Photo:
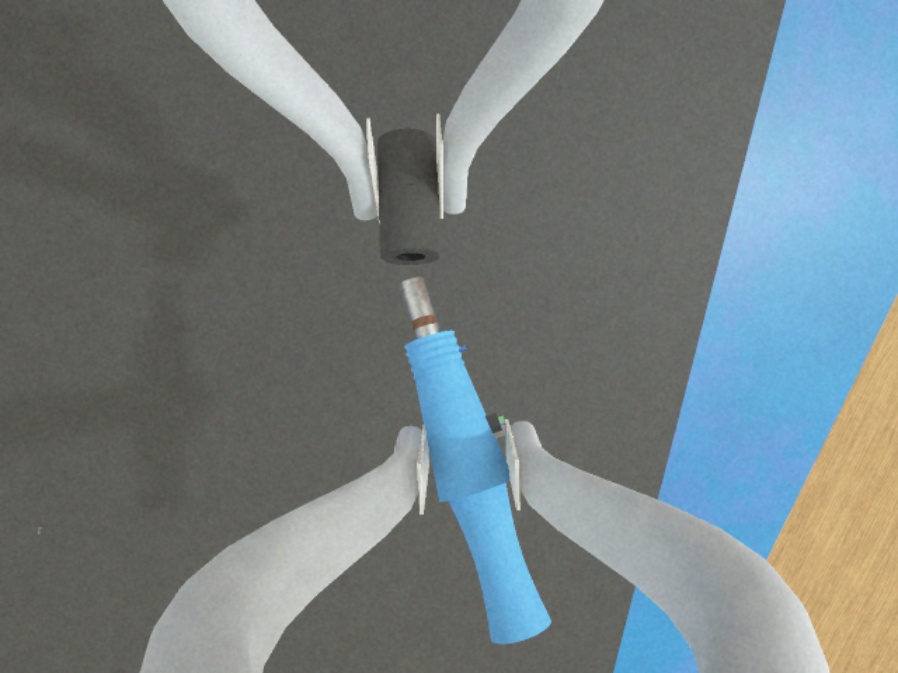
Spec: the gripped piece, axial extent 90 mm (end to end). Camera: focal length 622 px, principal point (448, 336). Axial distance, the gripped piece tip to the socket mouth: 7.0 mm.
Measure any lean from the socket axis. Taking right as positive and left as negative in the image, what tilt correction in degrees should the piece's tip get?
15°
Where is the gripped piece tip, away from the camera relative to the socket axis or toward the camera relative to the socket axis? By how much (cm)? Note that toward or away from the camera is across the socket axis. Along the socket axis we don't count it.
toward, 0.14 cm
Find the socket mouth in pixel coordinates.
(410, 257)
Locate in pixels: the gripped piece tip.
(410, 281)
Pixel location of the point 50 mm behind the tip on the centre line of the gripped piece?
(469, 467)
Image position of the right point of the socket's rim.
(425, 256)
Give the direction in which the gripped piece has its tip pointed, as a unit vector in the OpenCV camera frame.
[-0.30, -0.94, 0.15]
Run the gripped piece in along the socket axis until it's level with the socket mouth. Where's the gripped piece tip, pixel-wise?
(410, 255)
